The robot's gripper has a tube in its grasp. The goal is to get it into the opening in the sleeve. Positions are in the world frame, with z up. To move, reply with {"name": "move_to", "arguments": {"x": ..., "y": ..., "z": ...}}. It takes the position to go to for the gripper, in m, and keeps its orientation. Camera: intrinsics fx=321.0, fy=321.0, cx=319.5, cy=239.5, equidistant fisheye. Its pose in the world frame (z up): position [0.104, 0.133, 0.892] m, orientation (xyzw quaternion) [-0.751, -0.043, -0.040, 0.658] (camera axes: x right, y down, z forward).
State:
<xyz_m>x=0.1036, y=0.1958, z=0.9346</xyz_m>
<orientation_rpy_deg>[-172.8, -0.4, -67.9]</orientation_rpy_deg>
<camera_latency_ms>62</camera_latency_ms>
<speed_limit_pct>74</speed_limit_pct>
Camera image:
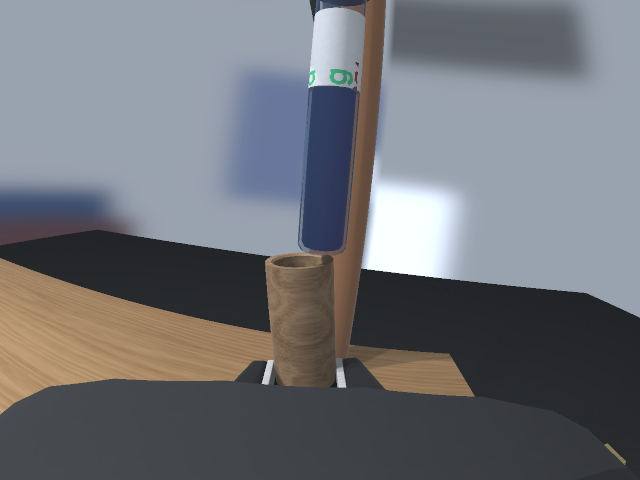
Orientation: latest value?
[-172.8, -0.4, -67.9]
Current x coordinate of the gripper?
0.1036 m
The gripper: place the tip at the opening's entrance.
{"name": "move_to", "arguments": {"x": 0.0987, "y": 0.1976, "z": 0.9312}}
